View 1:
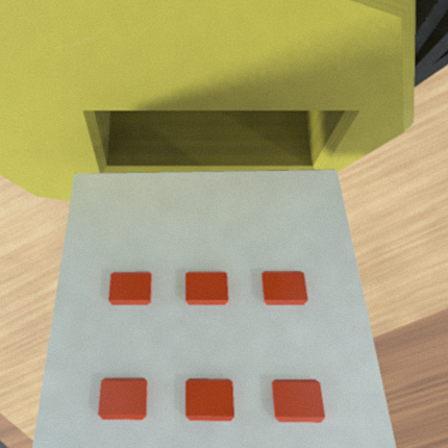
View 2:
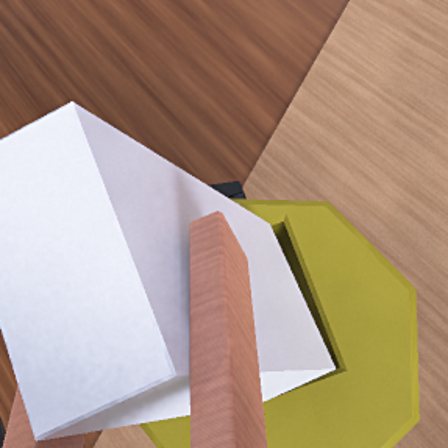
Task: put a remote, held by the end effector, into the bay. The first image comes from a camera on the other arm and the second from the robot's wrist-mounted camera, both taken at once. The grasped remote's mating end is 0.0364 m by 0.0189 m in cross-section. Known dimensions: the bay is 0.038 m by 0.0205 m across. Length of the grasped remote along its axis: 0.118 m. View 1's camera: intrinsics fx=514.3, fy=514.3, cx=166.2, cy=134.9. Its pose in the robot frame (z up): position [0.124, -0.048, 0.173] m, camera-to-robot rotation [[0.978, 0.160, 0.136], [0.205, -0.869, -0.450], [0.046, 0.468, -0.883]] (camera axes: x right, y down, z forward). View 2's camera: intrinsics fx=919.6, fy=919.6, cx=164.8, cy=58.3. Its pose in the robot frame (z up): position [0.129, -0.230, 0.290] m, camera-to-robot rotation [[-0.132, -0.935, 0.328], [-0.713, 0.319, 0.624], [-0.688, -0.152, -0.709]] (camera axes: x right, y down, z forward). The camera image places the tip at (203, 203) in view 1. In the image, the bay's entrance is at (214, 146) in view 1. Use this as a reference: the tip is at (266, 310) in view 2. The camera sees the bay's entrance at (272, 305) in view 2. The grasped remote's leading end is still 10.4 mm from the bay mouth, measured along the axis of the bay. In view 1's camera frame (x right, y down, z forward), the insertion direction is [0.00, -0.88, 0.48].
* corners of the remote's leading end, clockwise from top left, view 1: (78, 173), (332, 169), (311, 228), (99, 230)
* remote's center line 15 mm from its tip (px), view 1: (206, 299)
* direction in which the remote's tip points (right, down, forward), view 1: [0.02, -0.80, 0.60]
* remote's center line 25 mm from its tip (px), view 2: (240, 304)
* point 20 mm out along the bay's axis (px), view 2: (264, 294)
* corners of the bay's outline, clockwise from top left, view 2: (209, 247), (283, 220), (340, 367), (260, 396)
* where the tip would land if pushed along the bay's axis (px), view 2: (270, 315)
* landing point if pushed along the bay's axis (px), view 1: (201, 143)

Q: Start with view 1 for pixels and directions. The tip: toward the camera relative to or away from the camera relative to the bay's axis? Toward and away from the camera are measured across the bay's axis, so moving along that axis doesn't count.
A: toward

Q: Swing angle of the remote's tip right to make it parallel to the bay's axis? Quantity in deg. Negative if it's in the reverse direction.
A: -0.5

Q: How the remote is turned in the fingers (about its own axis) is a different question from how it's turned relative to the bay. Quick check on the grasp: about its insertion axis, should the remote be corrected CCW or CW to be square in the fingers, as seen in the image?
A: CW

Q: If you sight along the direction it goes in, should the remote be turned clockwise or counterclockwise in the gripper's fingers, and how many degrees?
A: Clockwise, 3.6 degrees

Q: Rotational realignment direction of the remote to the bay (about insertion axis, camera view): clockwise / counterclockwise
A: clockwise

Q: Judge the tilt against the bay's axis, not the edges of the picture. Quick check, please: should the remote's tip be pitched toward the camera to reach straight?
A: Yes

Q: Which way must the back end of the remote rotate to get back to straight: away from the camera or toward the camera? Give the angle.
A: Away from the camera, 8.2°

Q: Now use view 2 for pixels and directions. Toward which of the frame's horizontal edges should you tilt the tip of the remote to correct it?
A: Toward the bottom edge

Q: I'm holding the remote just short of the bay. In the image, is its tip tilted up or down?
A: Up
